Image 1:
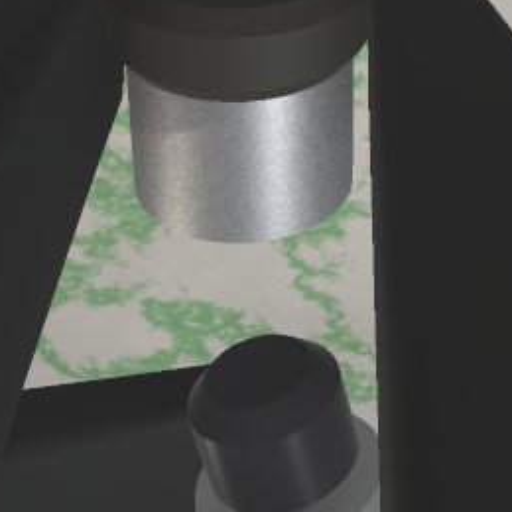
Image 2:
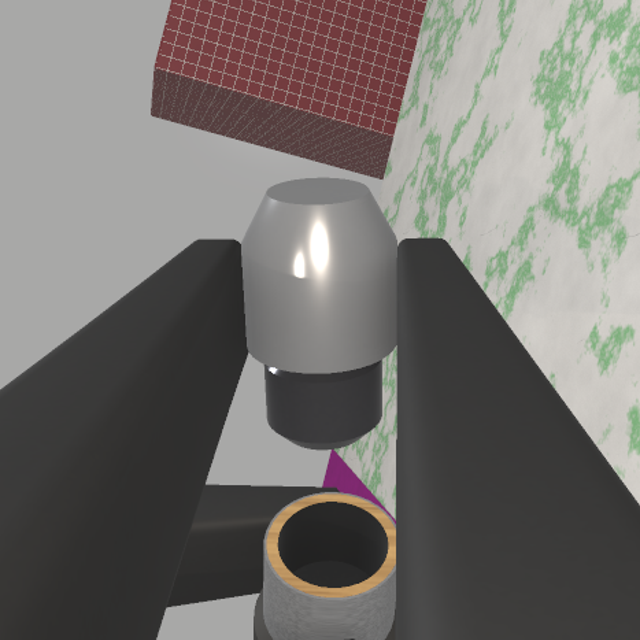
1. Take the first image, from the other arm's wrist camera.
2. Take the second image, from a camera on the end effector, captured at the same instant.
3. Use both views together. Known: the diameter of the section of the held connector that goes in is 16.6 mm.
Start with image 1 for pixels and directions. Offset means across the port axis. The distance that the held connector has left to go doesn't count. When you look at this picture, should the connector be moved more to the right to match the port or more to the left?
left
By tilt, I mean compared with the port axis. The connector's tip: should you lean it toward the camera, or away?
toward
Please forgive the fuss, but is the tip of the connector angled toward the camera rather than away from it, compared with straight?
No
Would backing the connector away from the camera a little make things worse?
No
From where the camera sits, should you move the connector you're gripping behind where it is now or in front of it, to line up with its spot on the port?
Behind
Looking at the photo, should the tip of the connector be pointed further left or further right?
It should be pointed further right.
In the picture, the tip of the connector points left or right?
left
